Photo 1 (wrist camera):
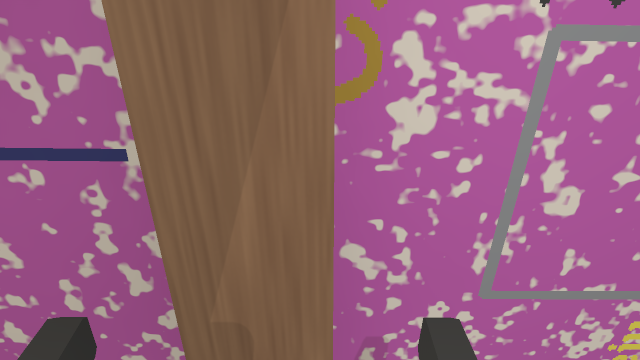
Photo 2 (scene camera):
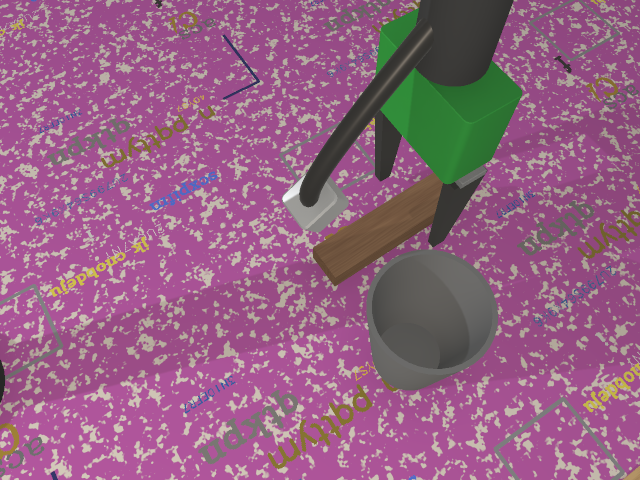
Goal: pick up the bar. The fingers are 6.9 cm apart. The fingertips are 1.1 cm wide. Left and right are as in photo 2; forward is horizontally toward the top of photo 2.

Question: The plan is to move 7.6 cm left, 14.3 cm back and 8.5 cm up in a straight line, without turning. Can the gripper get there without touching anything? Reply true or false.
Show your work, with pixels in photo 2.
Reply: Path of the gripper's tip: [408, 208] to [317, 347]
Height above the table: 2.1 cm to 10.7 cm
After 4.9 cm, a finger hits the cup at [426, 250].
Answer: false
